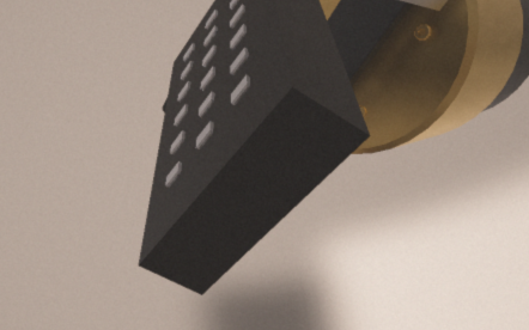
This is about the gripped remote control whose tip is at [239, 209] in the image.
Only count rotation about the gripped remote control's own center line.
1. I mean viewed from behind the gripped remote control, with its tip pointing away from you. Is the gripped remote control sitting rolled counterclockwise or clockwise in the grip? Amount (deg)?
8 deg counterclockwise
